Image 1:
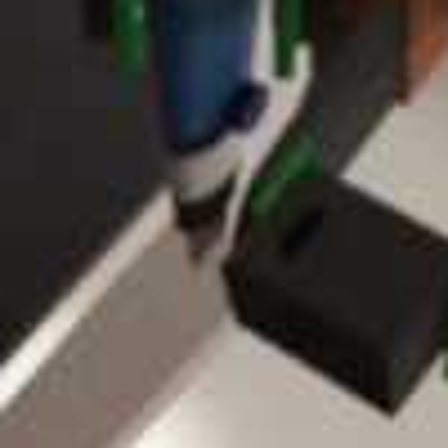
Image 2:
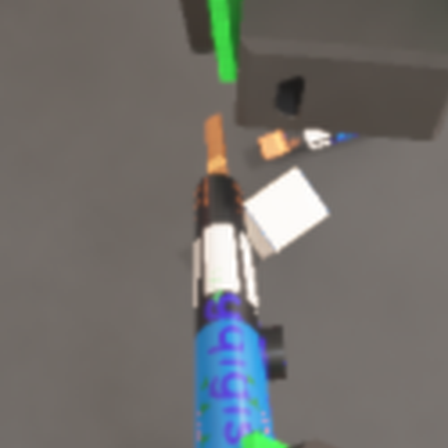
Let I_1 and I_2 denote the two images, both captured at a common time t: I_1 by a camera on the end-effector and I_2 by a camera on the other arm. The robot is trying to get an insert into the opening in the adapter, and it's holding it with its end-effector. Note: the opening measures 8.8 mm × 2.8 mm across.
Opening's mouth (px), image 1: (299, 231)
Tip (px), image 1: (205, 246)
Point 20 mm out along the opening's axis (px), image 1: (281, 133)
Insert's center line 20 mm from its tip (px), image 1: (206, 143)
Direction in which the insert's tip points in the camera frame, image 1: [0.01, 0.37, 0.93]
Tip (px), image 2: (215, 132)
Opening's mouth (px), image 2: (288, 97)
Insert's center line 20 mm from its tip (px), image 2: (224, 279)
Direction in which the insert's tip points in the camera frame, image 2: [-0.10, -0.95, 0.31]
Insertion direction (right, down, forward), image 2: [0.02, -0.98, 0.20]
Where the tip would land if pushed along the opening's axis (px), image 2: (215, 128)
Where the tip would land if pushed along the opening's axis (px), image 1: (206, 248)
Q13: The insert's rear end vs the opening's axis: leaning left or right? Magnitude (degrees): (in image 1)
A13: Right, 9.4°
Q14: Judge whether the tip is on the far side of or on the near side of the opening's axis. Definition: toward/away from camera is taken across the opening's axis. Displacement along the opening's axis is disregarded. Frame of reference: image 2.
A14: Far side
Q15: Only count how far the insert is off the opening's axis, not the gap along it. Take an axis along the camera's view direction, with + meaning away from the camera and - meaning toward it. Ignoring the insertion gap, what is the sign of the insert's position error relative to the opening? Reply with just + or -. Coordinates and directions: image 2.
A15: +
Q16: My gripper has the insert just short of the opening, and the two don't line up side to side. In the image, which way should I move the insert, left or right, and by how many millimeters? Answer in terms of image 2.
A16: Right, 8 mm
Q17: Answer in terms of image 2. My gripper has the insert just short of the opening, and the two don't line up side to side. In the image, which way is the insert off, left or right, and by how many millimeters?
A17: Left, 8 mm
